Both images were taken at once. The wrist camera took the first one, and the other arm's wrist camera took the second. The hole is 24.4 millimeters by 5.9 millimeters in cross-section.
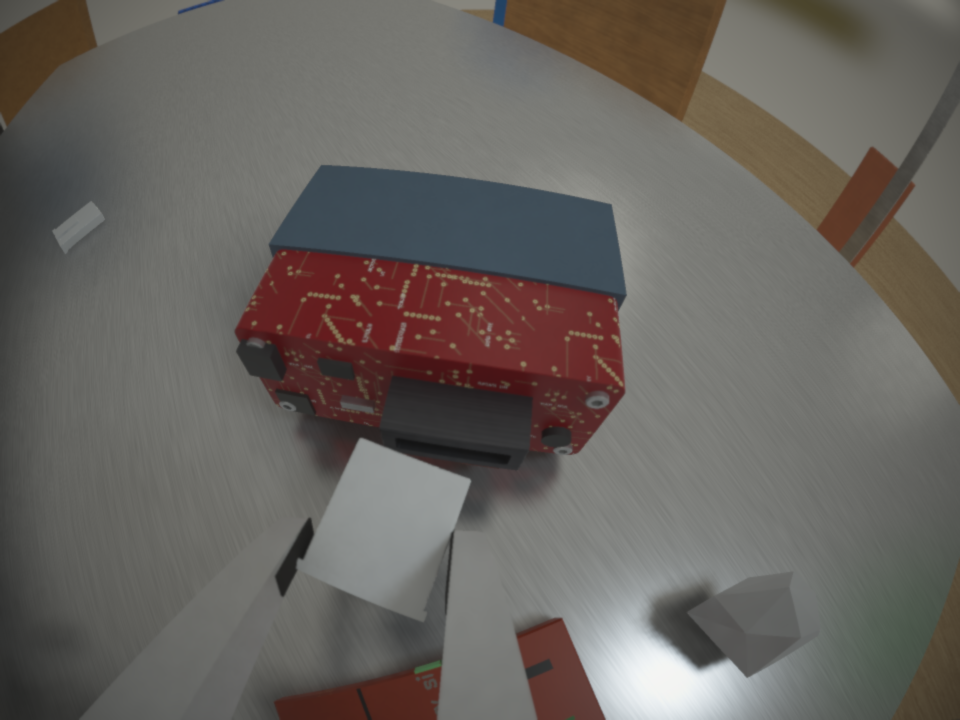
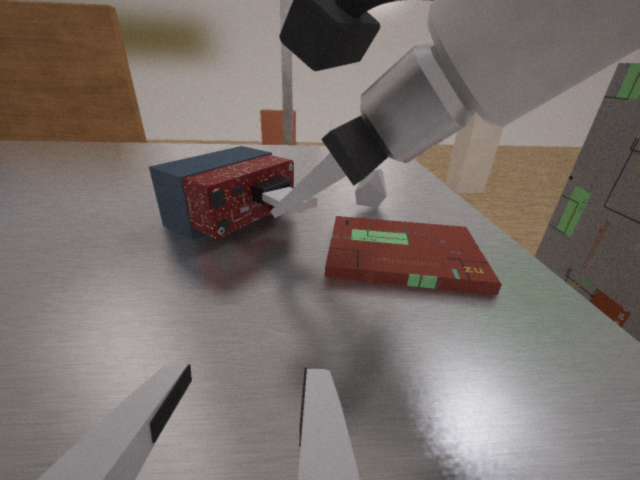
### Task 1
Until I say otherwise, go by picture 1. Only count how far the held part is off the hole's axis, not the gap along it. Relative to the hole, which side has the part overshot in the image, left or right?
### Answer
Left
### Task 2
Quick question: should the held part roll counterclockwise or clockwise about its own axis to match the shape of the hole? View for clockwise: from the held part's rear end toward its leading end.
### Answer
Counterclockwise
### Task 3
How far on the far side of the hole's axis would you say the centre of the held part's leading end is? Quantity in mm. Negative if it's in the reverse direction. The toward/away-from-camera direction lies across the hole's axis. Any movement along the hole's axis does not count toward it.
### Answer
-1.4
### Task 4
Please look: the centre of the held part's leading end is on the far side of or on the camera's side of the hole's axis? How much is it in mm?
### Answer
Camera's side, 1.4 mm
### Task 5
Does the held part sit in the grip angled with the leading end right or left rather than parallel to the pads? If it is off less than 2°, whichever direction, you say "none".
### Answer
Right
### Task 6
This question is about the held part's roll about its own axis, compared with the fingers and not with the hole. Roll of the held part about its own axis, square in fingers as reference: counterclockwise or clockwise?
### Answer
Clockwise
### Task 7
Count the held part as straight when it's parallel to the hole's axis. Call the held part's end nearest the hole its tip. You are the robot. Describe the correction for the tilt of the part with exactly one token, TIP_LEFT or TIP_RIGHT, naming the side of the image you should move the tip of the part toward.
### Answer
TIP_LEFT
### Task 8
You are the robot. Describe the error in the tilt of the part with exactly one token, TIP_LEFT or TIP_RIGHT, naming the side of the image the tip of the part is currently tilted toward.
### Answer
TIP_RIGHT
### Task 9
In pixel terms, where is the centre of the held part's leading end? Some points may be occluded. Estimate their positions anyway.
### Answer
[414, 462]
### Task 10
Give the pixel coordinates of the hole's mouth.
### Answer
[452, 452]
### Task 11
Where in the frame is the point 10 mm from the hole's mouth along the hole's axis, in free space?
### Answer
[445, 497]
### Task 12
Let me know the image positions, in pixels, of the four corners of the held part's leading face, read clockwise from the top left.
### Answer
[359, 436], [471, 479], [468, 486], [362, 446]
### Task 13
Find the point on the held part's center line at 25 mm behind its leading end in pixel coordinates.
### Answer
[367, 576]
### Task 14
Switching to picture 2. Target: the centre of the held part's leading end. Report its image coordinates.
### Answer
[276, 193]
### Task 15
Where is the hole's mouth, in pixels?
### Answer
[278, 191]
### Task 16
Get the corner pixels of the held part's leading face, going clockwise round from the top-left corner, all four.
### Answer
[262, 193], [289, 186], [289, 193], [262, 200]
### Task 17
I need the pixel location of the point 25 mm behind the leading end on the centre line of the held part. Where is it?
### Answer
[299, 204]
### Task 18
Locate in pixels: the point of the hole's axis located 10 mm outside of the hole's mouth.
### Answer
[289, 194]
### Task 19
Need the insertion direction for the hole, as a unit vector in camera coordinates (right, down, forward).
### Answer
[-0.82, -0.30, 0.49]
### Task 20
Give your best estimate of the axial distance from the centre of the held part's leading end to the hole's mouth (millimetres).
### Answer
4.3 mm
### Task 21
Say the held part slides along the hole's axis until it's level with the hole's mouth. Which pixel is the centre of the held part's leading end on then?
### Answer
[271, 192]
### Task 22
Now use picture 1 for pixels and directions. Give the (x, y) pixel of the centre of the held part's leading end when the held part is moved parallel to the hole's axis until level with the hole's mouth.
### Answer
[418, 443]
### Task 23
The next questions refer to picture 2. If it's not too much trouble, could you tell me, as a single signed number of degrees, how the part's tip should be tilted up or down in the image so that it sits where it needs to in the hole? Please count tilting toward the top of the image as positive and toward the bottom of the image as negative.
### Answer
-6°
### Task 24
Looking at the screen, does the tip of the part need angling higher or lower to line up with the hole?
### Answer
Lower
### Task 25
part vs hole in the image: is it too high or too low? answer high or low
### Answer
low
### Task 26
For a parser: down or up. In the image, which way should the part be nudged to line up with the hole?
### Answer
up
